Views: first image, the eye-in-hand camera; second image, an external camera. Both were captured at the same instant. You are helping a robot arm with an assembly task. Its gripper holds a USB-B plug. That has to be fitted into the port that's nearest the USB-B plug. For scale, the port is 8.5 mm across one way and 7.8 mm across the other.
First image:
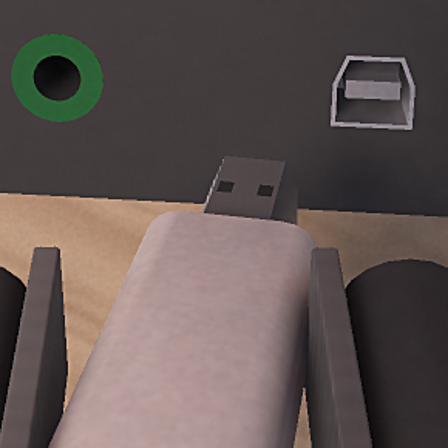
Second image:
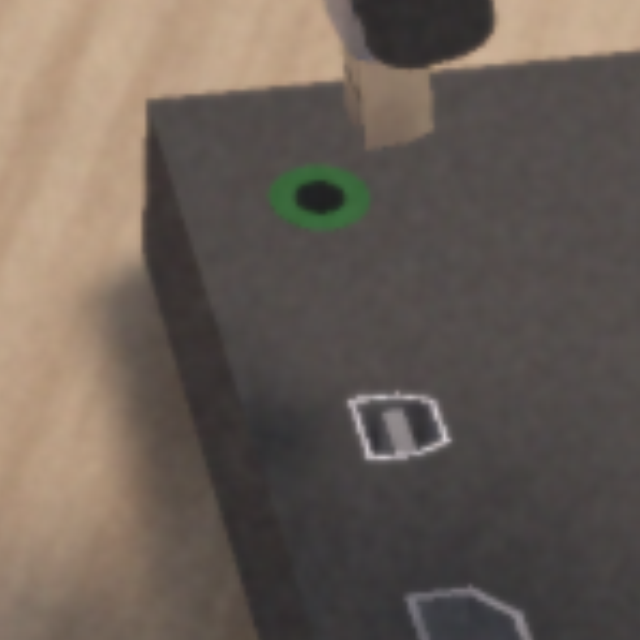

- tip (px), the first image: (255, 192)
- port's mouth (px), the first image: (373, 92)
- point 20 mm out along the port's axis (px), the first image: (388, 161)
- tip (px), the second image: (391, 125)
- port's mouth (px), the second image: (399, 425)
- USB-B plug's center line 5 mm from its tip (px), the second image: (388, 83)
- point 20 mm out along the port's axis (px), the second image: (413, 278)
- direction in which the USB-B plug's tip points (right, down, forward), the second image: [0.09, 0.79, 0.60]
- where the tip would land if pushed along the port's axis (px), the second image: (373, 343)
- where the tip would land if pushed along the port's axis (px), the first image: (262, 85)

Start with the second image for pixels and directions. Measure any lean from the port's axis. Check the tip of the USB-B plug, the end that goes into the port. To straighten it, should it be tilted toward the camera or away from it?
Away from it

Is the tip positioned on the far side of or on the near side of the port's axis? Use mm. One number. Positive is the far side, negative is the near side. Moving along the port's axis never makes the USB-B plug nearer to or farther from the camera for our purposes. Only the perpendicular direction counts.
+12.6

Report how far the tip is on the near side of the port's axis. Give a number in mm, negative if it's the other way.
-12.6

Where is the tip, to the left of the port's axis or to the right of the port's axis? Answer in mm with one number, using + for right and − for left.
-3.5

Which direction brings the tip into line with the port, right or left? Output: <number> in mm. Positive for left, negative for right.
-3.5

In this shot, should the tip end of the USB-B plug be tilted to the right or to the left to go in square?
It should be tilted to the left.

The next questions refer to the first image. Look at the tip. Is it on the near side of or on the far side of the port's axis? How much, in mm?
near side, 1.8 mm

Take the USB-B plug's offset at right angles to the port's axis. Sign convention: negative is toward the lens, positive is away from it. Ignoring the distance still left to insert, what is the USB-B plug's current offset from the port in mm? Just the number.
-1.8
